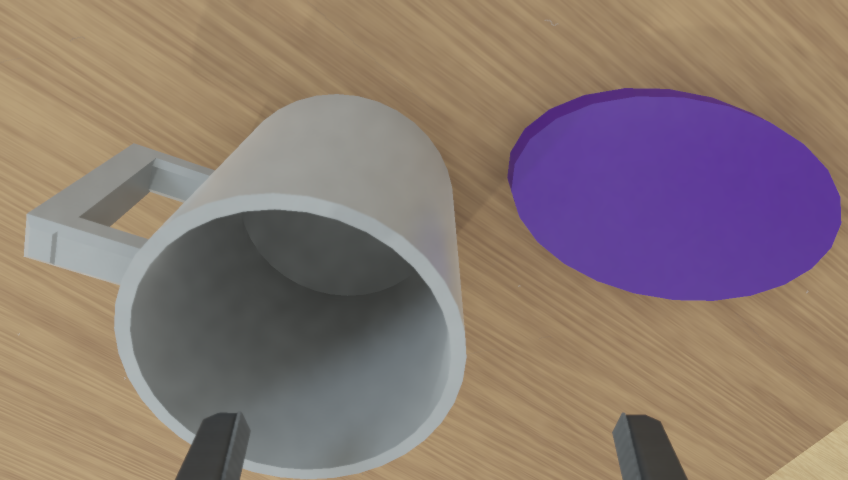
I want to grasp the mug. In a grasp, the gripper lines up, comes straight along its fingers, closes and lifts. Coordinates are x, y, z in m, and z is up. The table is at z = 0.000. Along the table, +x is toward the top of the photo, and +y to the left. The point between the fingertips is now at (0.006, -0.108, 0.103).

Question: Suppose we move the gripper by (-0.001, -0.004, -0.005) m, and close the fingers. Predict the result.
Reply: The fingers miss it, and close on air.

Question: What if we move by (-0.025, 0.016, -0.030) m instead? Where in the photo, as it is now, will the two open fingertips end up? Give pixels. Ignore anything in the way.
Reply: (229, 408) and (512, 409)

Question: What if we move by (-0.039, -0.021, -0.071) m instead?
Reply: (377, 357) and (601, 357)

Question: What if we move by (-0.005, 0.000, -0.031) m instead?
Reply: (282, 349) and (579, 350)

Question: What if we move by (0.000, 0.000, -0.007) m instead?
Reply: (255, 397) and (607, 398)

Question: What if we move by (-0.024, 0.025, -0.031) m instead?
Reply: (200, 405) and (481, 406)
